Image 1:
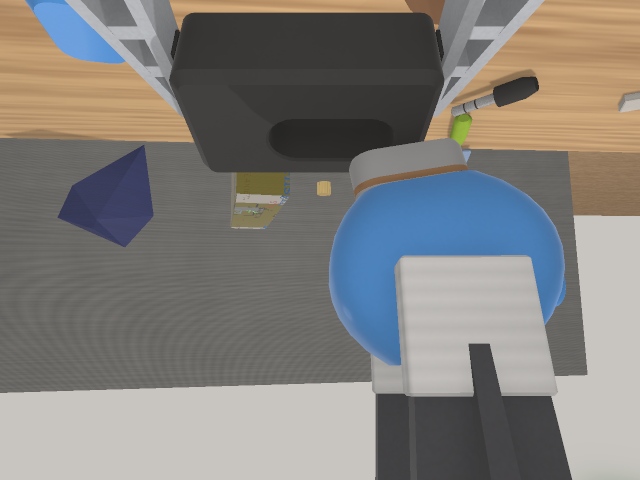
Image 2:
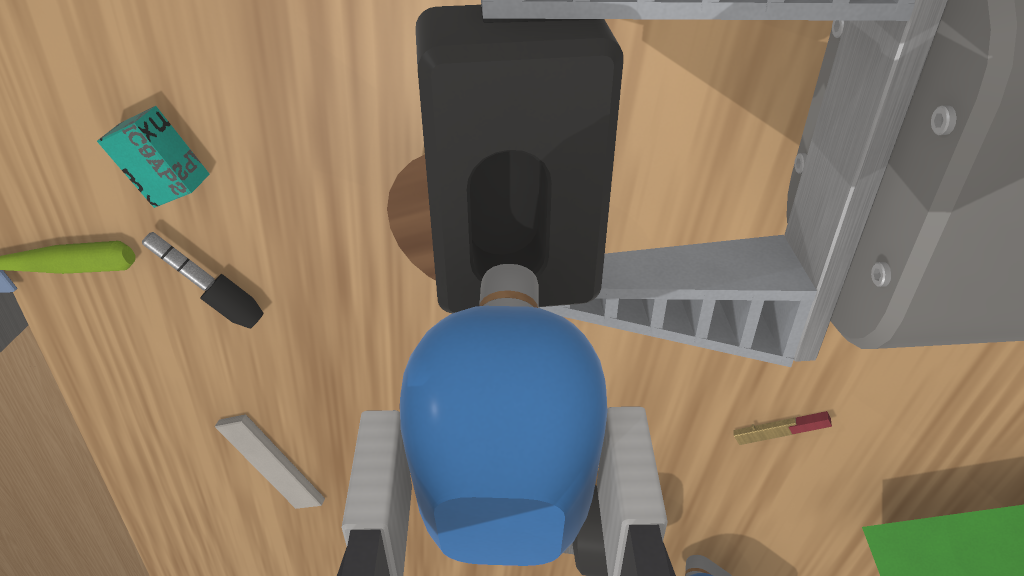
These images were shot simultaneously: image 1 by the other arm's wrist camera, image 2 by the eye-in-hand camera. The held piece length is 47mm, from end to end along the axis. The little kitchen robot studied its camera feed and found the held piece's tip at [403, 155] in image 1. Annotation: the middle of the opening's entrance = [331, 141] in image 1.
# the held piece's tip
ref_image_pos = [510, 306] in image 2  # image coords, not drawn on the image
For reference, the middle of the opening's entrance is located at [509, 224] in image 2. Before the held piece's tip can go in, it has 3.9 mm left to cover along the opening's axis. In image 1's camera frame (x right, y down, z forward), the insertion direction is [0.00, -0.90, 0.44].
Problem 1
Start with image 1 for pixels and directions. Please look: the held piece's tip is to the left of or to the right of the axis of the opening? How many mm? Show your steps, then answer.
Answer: Tip at [403, 155], opening at [331, 141]
Gap along the axis ≈ 3.9 mm
Pushed straight in, it lands at [402, 142]
Its miss has a component of 70.5 px to the right
Scale that way ≈ 4.06 px/mm
Offset = 70.5 / 4.06 = 17.4 mm
Answer: right, 17.4 mm

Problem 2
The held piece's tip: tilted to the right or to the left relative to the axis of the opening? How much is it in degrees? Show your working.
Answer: Tip at [403, 155]
20 mm back along its center line: [424, 231]
If it were straight, that would be at [411, 227]
The difference has a component of 14.0 px to the right
At about 4.52 px/mm, that's 14.0 / 4.52 = 3.1 mm
Its back end leans asin(3.1 / 20) = 9° that way, so its tip points to the left
Answer: left, 9°

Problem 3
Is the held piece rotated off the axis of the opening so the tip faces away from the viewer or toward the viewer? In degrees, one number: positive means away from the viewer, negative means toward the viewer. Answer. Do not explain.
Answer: -10

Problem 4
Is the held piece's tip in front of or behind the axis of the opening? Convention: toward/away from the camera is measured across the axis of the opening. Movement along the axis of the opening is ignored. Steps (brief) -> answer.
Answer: Image 1: tip at [403, 155], opening at [331, 141]
Image 2: tip at [510, 306], opening at [509, 224]
Let g be the gap along the axis, d the offset away from image 1's camera, and s the offset to the right in image 1
s ≈ 17.4 mm
In image 1 it looks 3.7 mm out along the axis: 0.76 g + 0.64 d - 0.07 s = 3.7
In image 2 it looks -3.2 mm across the axis (right is positive): -1.0 d - 0.01 s = -3.2
Solving: g = 3.9 mm, d = 3.0 mm
Answer: behind
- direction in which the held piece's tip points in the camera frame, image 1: [-0.18, -0.94, 0.30]
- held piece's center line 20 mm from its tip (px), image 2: [506, 391]
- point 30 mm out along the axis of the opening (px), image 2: [530, 330]
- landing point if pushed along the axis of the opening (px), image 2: [508, 294]
